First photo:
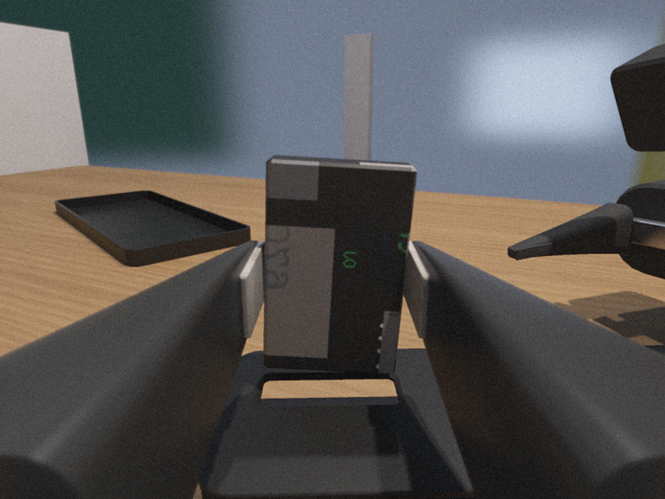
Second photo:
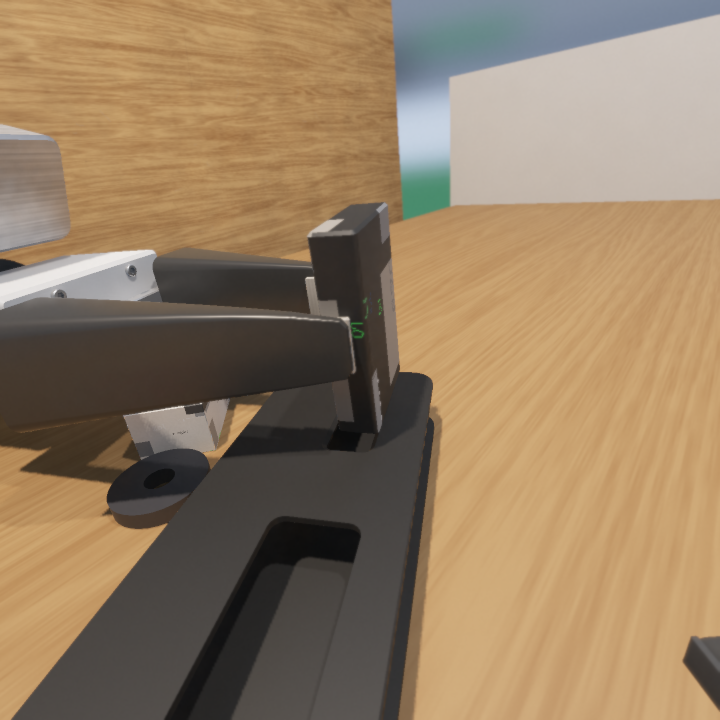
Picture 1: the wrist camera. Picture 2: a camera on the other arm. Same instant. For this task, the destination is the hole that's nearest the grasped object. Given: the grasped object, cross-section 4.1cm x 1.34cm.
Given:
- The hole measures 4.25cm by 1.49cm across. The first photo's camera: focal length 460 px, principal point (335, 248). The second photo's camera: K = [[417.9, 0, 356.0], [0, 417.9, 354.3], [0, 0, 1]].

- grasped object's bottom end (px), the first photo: (329, 361)
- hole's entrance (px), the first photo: (329, 387)
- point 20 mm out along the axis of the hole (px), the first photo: (329, 330)
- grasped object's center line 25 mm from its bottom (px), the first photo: (333, 288)
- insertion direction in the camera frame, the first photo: [0.00, 0.96, 0.30]
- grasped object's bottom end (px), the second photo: (372, 397)
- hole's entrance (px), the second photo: (361, 412)
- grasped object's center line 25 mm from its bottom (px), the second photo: (365, 335)
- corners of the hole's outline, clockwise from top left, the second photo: (355, 383), (390, 384), (368, 450), (324, 447)
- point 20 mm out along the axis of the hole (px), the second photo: (355, 364)
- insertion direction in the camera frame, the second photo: [0.10, 0.90, 0.42]
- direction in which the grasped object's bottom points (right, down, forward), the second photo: [0.11, 0.88, 0.47]
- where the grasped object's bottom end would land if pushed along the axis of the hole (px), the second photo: (374, 413)
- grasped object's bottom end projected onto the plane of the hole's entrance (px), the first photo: (329, 379)
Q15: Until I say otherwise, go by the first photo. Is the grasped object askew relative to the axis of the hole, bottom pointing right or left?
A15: left
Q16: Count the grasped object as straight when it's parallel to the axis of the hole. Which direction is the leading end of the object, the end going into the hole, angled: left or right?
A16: left
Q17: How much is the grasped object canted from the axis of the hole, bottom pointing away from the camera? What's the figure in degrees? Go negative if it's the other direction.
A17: 0
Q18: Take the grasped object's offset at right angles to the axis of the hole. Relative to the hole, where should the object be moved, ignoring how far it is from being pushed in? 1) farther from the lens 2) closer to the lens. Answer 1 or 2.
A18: 2
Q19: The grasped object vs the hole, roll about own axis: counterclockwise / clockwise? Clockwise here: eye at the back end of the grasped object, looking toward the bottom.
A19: clockwise
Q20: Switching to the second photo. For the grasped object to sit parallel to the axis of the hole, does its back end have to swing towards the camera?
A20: no
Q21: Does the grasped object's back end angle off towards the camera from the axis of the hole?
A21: yes
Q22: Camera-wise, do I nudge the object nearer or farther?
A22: farther
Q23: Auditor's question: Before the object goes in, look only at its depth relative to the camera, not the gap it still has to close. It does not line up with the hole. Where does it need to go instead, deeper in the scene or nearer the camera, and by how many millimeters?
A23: Deeper in the scene, 1.4 mm
